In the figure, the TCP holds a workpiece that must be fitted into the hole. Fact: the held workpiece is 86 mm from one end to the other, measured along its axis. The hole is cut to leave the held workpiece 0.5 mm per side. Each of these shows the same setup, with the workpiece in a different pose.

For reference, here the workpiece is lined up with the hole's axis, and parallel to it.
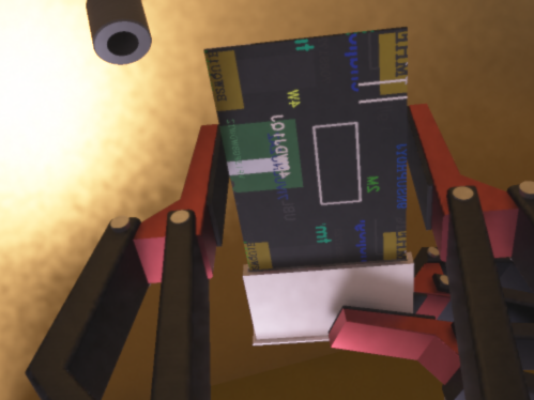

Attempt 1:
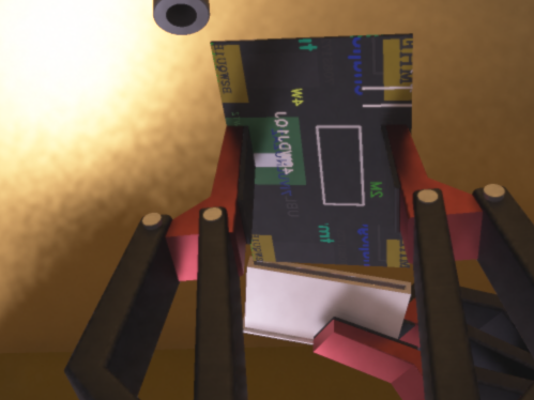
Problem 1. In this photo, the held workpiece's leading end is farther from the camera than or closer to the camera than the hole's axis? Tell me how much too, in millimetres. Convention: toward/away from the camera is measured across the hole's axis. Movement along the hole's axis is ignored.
Closer, 3.3 mm

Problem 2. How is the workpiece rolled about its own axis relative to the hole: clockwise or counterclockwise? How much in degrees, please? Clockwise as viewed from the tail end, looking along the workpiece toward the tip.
Clockwise, 0.1 deg

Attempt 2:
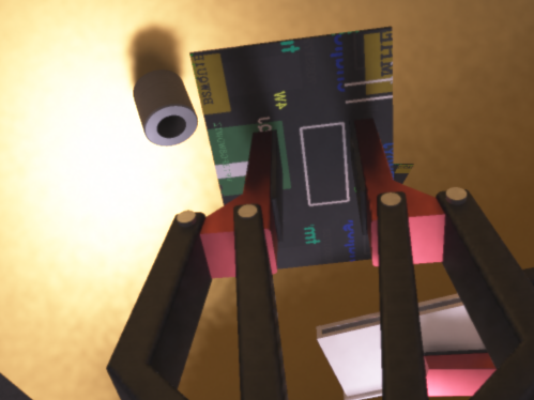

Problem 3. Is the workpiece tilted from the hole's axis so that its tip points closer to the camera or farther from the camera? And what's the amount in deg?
Farther, 5.1 deg

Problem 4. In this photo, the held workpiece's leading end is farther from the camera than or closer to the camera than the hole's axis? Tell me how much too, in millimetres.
Farther, 15.1 mm

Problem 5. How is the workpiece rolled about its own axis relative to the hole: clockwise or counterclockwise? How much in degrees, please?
Counterclockwise, 2.5 deg

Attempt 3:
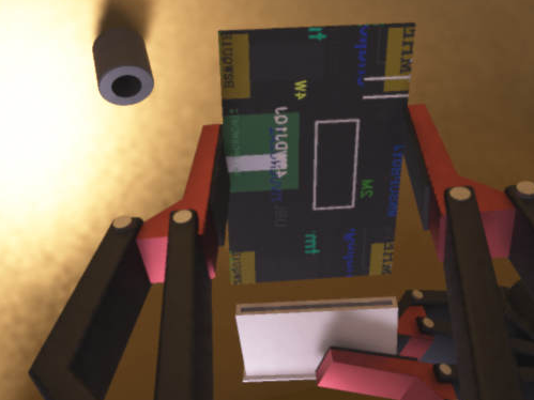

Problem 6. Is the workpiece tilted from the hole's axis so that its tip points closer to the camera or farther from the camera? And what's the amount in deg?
Closer, 6.6 deg

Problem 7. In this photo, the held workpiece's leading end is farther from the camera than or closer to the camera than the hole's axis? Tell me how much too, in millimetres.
Closer, 7.6 mm

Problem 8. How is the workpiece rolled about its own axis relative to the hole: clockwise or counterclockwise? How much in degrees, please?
Counterclockwise, 6.9 deg

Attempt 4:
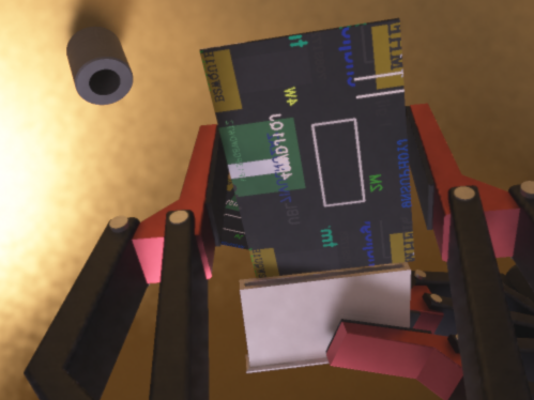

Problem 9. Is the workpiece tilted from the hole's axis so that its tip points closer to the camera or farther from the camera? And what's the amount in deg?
Farther, 5.9 deg

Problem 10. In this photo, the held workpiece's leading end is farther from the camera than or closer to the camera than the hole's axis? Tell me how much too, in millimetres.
Closer, 0.2 mm

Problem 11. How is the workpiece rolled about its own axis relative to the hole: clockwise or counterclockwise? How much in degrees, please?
Clockwise, 6.4 deg

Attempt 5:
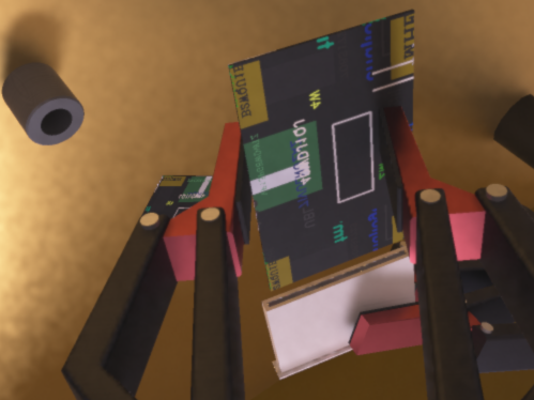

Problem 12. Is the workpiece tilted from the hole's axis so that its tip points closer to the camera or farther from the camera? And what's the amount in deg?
Farther, 1.5 deg

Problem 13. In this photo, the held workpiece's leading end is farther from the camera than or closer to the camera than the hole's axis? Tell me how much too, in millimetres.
Closer, 6.1 mm

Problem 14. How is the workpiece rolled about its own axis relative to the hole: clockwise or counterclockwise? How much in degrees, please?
Counterclockwise, 1.8 deg

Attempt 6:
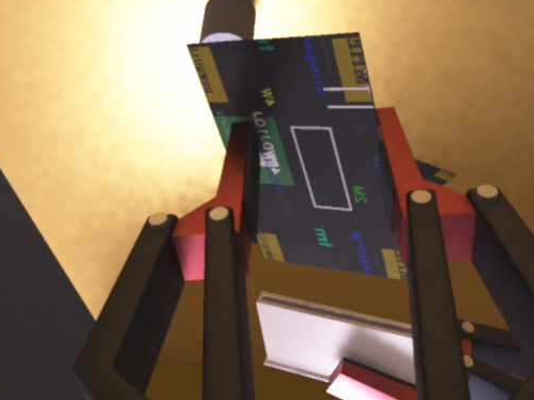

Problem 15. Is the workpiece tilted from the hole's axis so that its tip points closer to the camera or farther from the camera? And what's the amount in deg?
Closer, 4.1 deg

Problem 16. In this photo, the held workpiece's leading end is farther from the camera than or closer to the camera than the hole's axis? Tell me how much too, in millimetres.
Farther, 4.3 mm

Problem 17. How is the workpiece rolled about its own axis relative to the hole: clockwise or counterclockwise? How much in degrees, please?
Clockwise, 5.0 deg

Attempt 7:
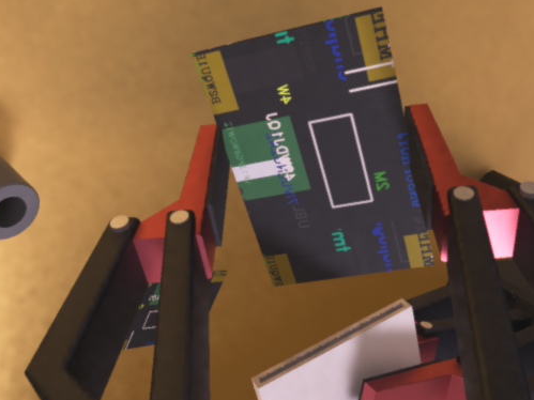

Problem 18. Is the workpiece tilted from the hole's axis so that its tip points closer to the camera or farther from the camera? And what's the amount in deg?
Farther, 1.4 deg

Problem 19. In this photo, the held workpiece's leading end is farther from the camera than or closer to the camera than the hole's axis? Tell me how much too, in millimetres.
Farther, 11.2 mm

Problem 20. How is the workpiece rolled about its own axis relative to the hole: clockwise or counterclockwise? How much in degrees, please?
Clockwise, 33.6 deg
